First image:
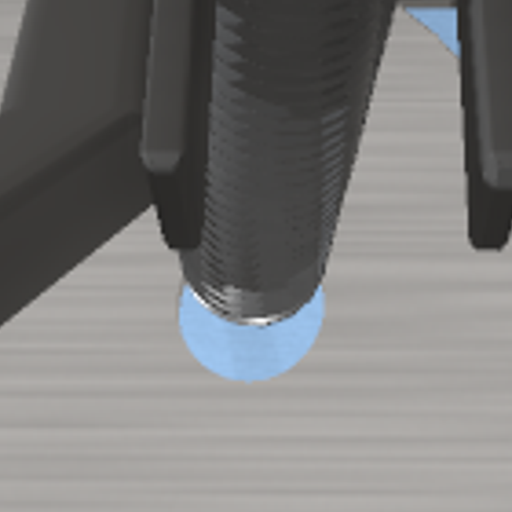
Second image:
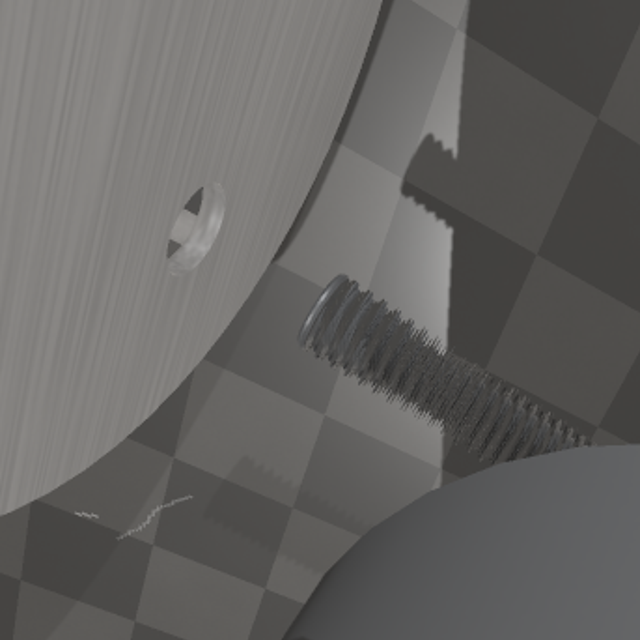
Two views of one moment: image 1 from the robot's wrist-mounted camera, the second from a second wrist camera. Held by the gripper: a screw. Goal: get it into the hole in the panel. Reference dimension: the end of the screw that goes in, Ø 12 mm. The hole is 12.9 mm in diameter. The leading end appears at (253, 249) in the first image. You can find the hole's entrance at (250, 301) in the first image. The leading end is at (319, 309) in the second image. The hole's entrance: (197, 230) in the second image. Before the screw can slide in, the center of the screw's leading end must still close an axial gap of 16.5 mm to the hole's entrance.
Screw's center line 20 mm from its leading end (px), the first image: (267, 149)
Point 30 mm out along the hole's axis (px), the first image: (232, 173)
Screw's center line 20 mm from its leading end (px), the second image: (453, 395)
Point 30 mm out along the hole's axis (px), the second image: (420, 354)
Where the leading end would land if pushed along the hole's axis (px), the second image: (191, 238)
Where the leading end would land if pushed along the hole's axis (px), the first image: (261, 311)

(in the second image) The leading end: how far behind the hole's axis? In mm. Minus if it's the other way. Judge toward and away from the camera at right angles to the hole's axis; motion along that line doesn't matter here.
0

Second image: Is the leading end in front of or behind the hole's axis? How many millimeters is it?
0 mm

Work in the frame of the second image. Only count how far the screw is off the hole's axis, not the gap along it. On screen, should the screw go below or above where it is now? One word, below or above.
above

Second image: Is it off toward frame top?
No

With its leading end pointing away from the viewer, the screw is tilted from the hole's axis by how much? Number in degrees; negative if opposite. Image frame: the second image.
-3

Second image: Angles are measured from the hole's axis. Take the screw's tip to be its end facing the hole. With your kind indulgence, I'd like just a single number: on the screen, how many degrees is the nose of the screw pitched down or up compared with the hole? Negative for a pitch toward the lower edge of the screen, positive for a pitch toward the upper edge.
+5°

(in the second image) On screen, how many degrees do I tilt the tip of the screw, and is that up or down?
5°, down
